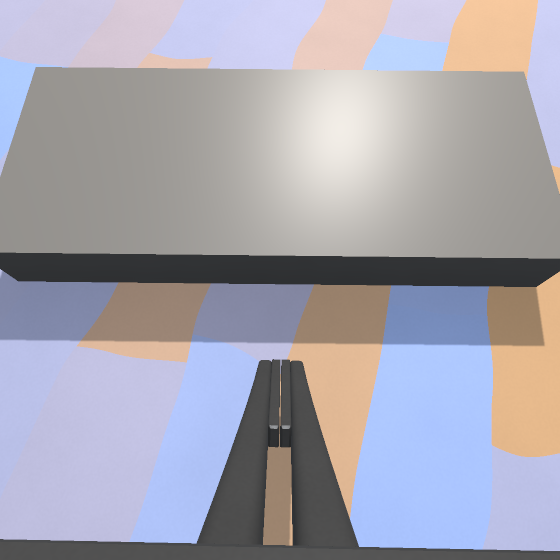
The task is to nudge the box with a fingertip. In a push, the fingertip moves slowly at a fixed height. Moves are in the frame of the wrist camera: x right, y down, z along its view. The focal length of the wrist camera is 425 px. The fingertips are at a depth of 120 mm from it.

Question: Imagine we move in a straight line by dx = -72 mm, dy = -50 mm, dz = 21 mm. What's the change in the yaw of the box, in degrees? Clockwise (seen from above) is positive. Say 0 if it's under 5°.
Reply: 13

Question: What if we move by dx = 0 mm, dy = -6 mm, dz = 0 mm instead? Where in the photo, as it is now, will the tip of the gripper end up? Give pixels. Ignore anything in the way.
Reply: (280, 347)

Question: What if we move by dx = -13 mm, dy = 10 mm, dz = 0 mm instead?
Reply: (234, 401)
